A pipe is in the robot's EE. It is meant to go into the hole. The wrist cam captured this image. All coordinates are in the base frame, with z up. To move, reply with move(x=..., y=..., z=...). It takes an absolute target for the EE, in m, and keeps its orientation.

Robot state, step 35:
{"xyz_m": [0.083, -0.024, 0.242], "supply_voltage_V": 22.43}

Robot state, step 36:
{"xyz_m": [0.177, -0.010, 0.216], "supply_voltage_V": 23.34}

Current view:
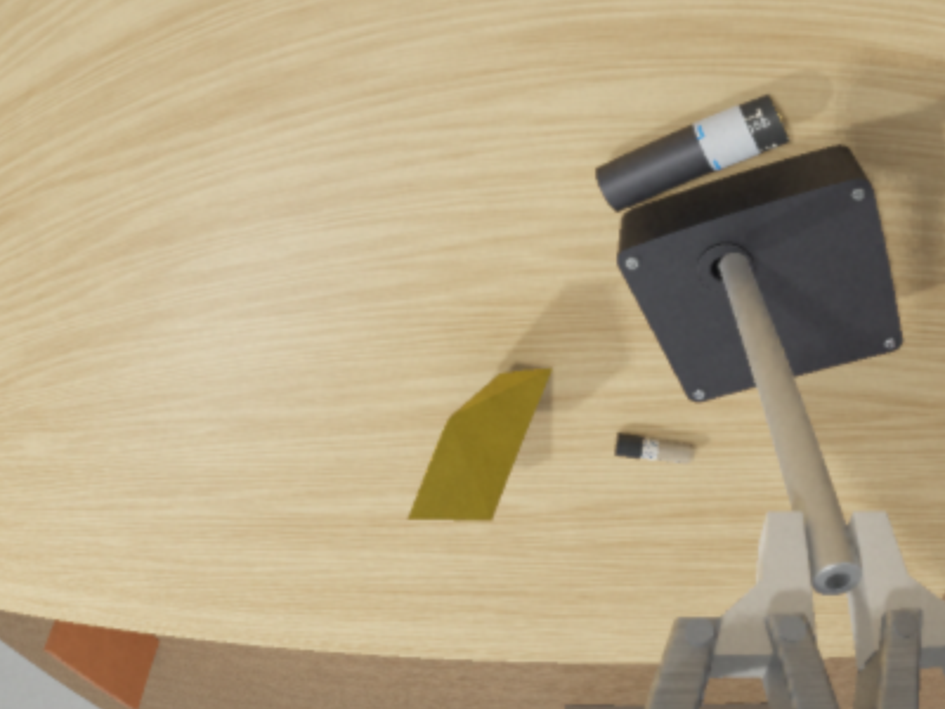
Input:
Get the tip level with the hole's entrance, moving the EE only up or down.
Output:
move(x=0.177, y=-0.010, z=0.209)
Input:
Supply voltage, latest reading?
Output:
23.34 V
